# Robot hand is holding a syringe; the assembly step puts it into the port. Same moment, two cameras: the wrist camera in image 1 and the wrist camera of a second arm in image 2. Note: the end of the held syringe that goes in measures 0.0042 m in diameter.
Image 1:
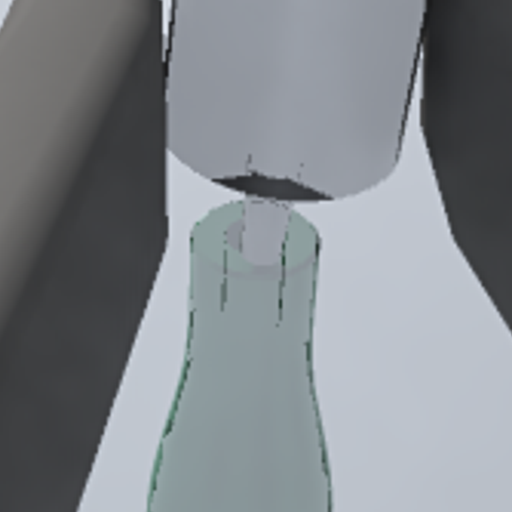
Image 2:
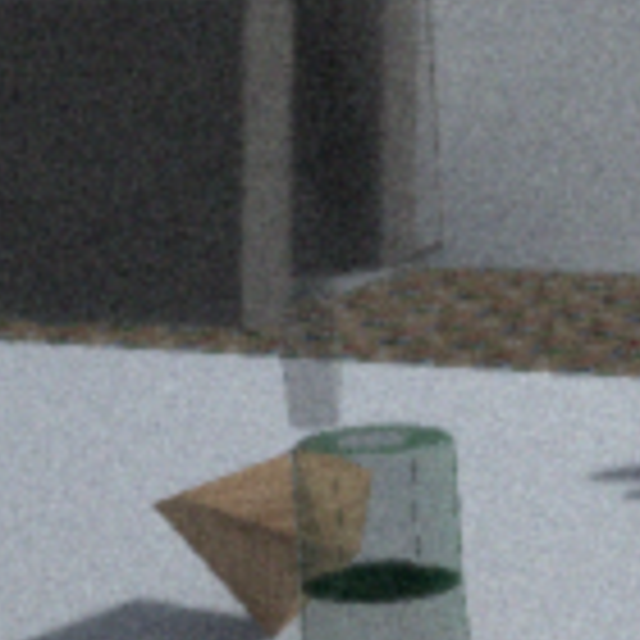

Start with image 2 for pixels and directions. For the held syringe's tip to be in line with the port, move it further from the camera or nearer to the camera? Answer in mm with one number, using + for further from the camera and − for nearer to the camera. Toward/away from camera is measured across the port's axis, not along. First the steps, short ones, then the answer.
Image 2: bottom at (315, 422), port at (372, 439)
Image 1: bottom at (260, 252), port at (255, 235)
Let g be the gap along the axis, d the offset away from image 2's camera, and s the offset to the right in image 2
s ≈ -3.7 mm
In image 2 it looks 1.4 mm out along the axis: 0.98 g + 0.19 d = 1.4
In image 1 it looks 0.5 mm across the axis (right is positive): -0.92 d - 0.38 s = 0.5
Solving: g = 1.2 mm, d = 1.0 mm
Final answer: -1.0
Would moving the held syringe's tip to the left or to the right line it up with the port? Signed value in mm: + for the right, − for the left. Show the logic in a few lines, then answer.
Bottom at (315, 422), port at (372, 439)
Gap along the axis ≈ 1.2 mm
Pushed straight in, it lands at (316, 440)
Its miss has a component of 55.9 px to the left
Scale that way ≈ 15.24 px/mm
Offset = 55.9 / 15.24 = 3.7 mm
Final answer: 3.7
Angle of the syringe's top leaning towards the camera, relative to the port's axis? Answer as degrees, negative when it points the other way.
5
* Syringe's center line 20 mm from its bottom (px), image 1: (294, 36)
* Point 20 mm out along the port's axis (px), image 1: (267, 26)
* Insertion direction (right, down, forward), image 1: [-0.02, 0.84, 0.54]
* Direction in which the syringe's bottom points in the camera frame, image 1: [-0.10, 0.85, 0.52]
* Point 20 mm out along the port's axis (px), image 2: (353, 138)
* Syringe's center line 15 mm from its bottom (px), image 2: (299, 200)
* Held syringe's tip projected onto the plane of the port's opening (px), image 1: (259, 264)
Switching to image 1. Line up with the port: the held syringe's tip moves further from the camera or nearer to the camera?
Further
